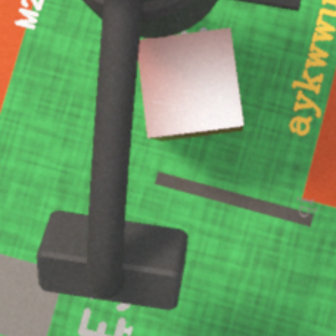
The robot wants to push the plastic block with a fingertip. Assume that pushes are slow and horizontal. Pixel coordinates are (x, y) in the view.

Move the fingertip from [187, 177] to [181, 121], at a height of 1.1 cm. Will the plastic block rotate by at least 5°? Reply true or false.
true
